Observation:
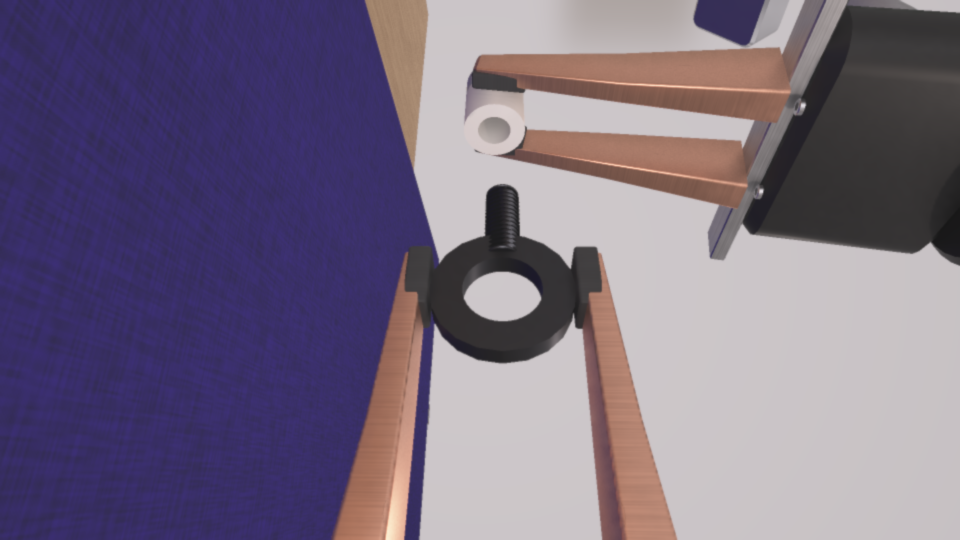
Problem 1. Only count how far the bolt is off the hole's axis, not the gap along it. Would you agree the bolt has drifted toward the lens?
Yes
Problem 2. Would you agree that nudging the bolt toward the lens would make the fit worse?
Yes
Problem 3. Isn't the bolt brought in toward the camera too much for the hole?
Yes
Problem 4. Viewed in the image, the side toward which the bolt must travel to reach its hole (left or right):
Left
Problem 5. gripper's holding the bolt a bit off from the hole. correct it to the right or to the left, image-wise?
to the left
